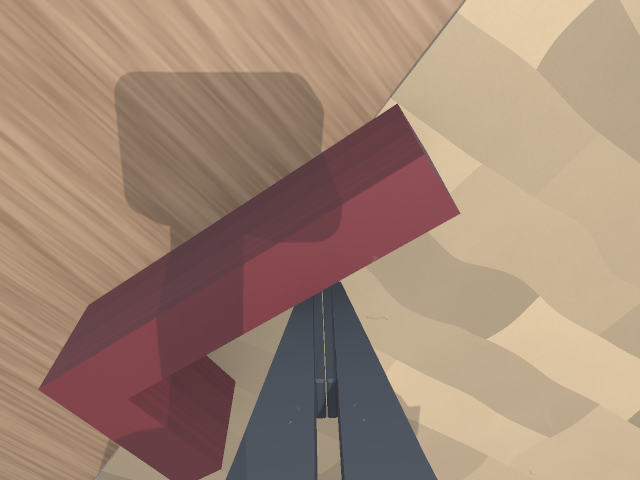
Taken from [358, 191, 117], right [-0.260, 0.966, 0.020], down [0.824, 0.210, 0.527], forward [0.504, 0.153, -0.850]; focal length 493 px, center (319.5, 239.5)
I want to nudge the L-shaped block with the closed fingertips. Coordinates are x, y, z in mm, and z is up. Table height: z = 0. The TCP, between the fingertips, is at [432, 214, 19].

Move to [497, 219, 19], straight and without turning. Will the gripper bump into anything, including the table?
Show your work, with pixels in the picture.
Path of the gripper's tip: [322, 296] to [284, 455]
Height above the table: 19 mm to 19 mm
Nothing is in the way.
Answer: No
